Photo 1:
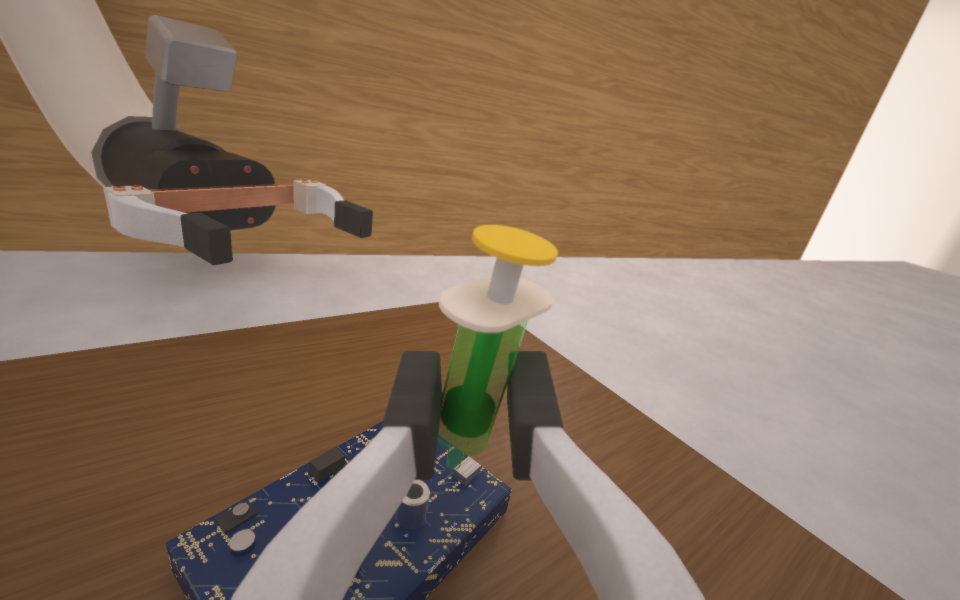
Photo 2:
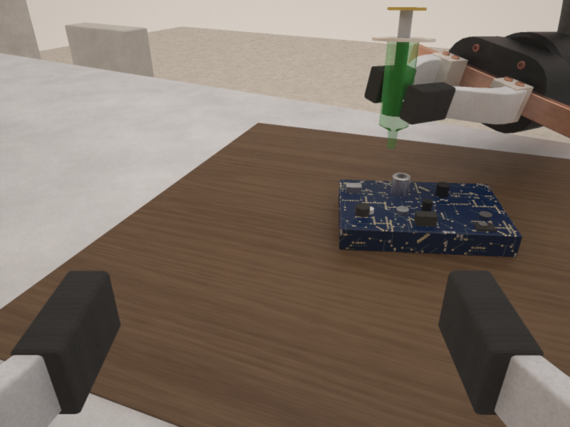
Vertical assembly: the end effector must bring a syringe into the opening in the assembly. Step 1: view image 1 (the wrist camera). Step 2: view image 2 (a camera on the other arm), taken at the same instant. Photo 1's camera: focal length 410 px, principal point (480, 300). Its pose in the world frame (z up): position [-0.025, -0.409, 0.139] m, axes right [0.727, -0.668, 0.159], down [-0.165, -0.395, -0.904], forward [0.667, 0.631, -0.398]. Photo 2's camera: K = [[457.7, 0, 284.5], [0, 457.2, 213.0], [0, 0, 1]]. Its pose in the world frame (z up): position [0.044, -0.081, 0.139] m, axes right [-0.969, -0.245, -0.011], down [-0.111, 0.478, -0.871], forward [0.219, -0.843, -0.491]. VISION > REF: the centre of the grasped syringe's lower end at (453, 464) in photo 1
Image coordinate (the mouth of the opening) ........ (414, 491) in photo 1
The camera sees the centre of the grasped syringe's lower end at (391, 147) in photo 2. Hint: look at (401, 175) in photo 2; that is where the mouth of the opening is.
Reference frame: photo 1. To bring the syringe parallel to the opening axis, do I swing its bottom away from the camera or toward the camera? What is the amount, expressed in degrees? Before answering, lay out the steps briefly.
Bottom at (453, 464)
50 mm back along its center line: (489, 333)
If it were straight, that would be at (477, 324)
The difference has a component of 6.2 px toward the camera
At about 1.77 px/mm, that's 6.2 / 1.77 = 3.5 mm
Its top leans asin(3.5 / 50) = 4° that way, so its bottom points away from the camera
Answer: toward, 4°
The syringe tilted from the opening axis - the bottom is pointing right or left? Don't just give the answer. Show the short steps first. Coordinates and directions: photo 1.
Bottom at (453, 464)
50 mm back along its center line: (489, 333)
If it were straight, that would be at (477, 324)
The difference has a component of 12.3 px right
At about 3.8 px/mm, that's 12.3 / 3.8 = 3.2 mm
Its top leans asin(3.2 / 50) = 4° that way, so its bottom points left
Answer: left
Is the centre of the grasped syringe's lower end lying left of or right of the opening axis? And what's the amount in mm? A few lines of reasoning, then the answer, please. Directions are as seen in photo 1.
Bottom at (453, 464), opening at (414, 491)
Gap along the axis ≈ 14.0 mm
Pushed straight in, it lands at (447, 495)
Its miss has a component of 33.5 px right
Scale that way ≈ 3.05 px/mm
Offset = 33.5 / 3.05 = 11.0 mm
Answer: right, 11.0 mm
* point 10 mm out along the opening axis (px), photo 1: (417, 468)
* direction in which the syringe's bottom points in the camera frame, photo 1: [-0.22, 0.86, 0.46]
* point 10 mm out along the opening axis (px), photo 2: (403, 160)
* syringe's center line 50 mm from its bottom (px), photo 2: (401, 59)
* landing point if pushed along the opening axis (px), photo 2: (388, 169)
